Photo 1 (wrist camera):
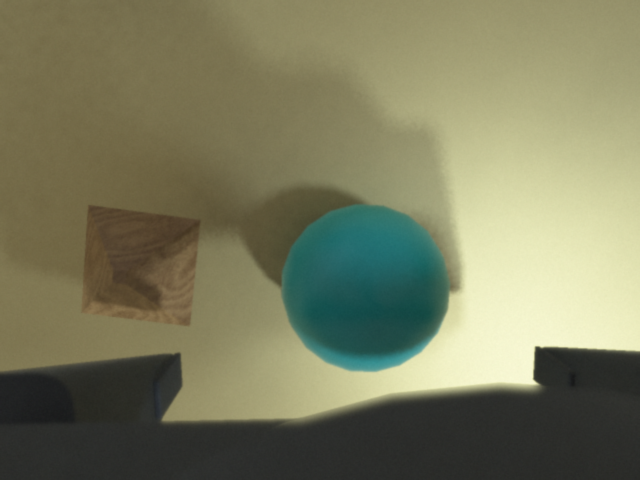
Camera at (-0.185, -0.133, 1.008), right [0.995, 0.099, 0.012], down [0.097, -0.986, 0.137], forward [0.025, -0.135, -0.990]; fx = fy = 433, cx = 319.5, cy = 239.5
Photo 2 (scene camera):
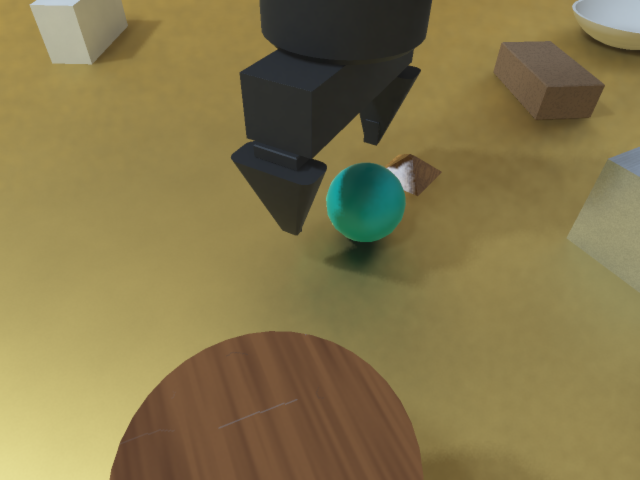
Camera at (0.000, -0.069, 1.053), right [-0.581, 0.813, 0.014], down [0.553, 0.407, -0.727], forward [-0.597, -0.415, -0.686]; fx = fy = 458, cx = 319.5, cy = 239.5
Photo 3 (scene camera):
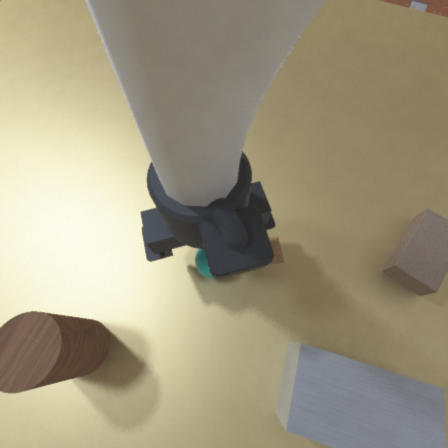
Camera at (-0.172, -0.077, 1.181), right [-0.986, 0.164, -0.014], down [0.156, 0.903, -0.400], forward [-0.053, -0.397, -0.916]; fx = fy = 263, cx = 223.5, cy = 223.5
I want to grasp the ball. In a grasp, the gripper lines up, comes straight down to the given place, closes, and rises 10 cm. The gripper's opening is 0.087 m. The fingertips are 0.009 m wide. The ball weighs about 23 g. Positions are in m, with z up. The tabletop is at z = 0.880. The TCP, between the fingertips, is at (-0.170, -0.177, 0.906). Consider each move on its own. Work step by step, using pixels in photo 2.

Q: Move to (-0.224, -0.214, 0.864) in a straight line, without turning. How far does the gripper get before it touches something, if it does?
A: Path of the gripper's tip: (336, 181) to (333, 175)
Height above the table: 0.026 m to -0.016 m
After 0.049 m, a finger hits the table at (305, 217).
Answer: About 0.049 m

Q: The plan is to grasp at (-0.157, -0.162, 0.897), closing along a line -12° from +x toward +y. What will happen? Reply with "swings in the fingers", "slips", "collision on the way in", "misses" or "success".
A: Open fingertips: (280, 257) and (398, 184)
Their height above the table: 0.017 m
Way in: clear.
The fingers overlap it by 0.024 m from their tips.
Width at the pads: 0.040 m
Once gripped, the pads press on it head-on.
Weight: about 23 g
Center of mass: (365, 202), 0.002 m horizontally from the middle of where it's gripped
The pads can hold that.
Answer: success

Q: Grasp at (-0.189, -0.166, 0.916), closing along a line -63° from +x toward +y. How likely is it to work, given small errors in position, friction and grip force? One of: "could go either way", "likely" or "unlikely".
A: Open fingertips: (295, 149) and (456, 165)
Their height above the table: 0.036 m
Way in: clear.
Between the pads: nothing. They close 0.002 m short of it.
Answer: unlikely

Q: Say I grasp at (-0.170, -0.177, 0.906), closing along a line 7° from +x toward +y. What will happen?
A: Open fingertips: (294, 228) and (369, 144)
Their height above the table: 0.026 m
Way in: clear.
The fingers overlap it by 0.009 m from their tips.
They meet a corner or a slope.
That's too steep for friction to hold.
Answer: It slips out as the fingers close.

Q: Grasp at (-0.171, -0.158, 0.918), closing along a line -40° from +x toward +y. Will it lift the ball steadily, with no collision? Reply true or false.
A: Open fingertips: (285, 186) and (448, 163)
Their height above the table: 0.038 m
Way in: clear.
The fingers overlap it by 0.003 m from their tips.
They meet a corner or a slope.
That's too steep for friction to hold.
Answer: false

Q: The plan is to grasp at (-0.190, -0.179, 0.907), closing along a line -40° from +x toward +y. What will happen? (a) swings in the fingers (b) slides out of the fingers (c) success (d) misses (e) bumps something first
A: Open fingertips: (277, 172) and (424, 152)
Their height above the table: 0.027 m
Way in: clear.
Between the pads: nothing. They close 0.005 m to the side of it.
Answer: d

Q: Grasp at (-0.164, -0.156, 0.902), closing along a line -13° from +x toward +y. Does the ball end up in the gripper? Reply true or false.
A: Open fingertips: (298, 245) and (417, 176)
Their height above the table: 0.022 m
Way in: clear.
The fingers overlap it by 0.020 m from their tips.
Width at the pads: 0.041 m
Once gripped, the pads press on it about 5° from head-on.
Weight: about 23 g
Center of mass: (365, 202), 0.004 m horizontally from the middle of where it's gripped
The pads can hold that.
Answer: true
